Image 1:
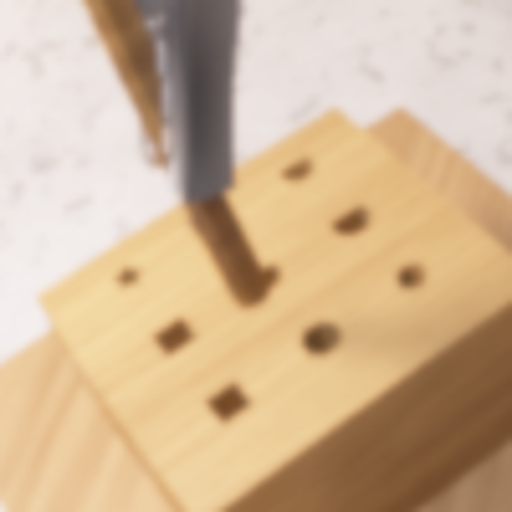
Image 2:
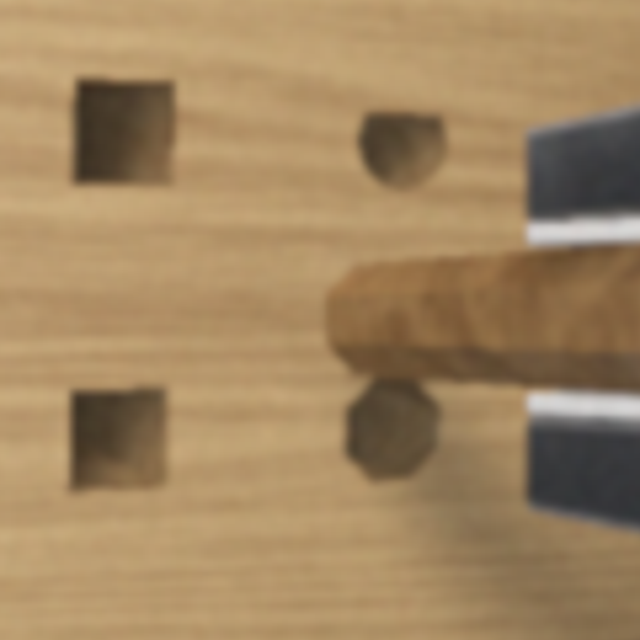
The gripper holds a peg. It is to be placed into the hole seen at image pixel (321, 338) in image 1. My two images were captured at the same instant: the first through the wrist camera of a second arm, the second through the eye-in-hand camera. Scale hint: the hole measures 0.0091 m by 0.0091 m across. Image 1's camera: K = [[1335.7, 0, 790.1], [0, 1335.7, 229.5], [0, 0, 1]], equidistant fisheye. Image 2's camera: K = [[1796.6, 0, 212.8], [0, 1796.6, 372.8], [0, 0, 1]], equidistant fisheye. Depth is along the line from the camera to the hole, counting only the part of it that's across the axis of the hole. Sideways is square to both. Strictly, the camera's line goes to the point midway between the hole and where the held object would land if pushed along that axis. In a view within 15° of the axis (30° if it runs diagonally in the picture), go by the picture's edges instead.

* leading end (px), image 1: (253, 295)
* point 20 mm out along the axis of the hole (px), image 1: (299, 277)
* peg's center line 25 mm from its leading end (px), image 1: (210, 212)
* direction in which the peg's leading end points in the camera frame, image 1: [0.09, 0.70, 0.71]
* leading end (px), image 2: (374, 319)
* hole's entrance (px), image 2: (394, 430)
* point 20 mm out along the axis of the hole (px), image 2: (505, 468)
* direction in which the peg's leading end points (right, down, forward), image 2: [-0.29, -0.03, 0.96]
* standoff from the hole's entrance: 12.0 mm
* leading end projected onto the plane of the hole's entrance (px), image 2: (314, 306)
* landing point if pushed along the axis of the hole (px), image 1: (267, 330)

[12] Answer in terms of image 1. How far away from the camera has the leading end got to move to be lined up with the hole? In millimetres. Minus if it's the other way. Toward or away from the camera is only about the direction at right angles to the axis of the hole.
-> -8.2

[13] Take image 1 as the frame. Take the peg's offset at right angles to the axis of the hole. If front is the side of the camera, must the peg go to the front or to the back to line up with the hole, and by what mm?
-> To the front, 8.2 mm.

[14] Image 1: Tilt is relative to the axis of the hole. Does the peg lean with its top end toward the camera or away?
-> away

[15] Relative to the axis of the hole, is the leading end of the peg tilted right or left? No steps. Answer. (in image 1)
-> right
